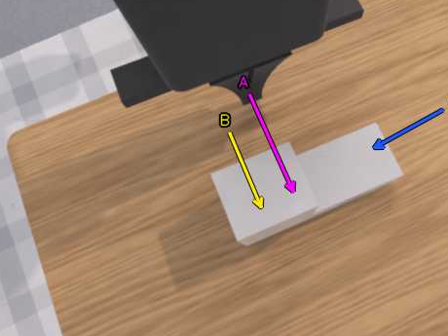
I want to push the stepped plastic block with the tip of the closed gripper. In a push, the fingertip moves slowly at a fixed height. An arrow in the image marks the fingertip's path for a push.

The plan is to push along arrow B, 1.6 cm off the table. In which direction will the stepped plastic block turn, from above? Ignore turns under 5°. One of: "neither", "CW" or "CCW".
CCW
